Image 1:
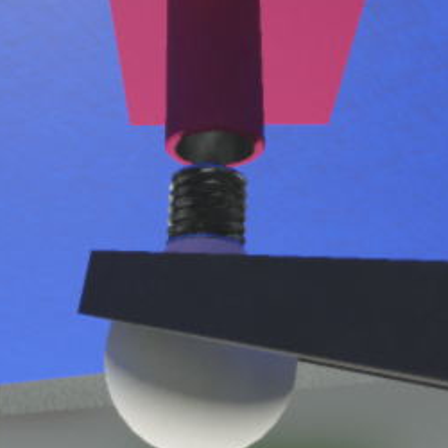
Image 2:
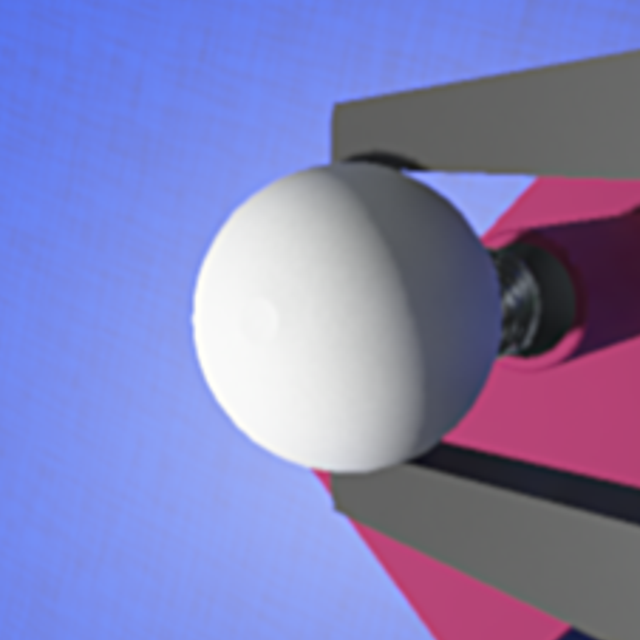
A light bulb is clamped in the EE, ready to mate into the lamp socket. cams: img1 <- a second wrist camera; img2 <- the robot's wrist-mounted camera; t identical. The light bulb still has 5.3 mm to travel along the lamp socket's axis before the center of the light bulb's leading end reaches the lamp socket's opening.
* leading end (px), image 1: [209, 179]
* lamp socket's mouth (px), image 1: [215, 149]
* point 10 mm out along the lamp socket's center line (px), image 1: [215, 202]
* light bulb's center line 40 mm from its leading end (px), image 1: [198, 407]
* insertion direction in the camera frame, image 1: [0.00, -0.93, 0.37]
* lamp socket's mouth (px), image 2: [521, 300]
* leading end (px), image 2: [491, 303]
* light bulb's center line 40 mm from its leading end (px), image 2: [304, 318]
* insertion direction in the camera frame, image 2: [0.53, 0.00, 0.85]
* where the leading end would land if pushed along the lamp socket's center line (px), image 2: [510, 299]
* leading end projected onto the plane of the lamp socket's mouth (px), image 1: [208, 151]
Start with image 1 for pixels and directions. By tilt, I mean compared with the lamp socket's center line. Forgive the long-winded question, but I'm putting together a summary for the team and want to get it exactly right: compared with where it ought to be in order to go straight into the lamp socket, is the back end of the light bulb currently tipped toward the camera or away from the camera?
Toward
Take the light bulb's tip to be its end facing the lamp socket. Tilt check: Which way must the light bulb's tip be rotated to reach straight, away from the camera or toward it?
The tip must be rotated 3° toward the camera.
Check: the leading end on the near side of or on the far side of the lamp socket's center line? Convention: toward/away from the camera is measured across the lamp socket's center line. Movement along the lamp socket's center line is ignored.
far side
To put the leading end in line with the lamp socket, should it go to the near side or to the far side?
near side
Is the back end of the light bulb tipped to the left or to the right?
left
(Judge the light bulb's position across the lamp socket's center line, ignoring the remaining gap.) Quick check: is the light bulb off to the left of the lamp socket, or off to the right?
It's off to the left.
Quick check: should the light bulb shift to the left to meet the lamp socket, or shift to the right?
It should shift to the right.
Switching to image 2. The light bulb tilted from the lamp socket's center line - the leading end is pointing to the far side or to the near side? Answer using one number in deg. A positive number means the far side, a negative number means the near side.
1
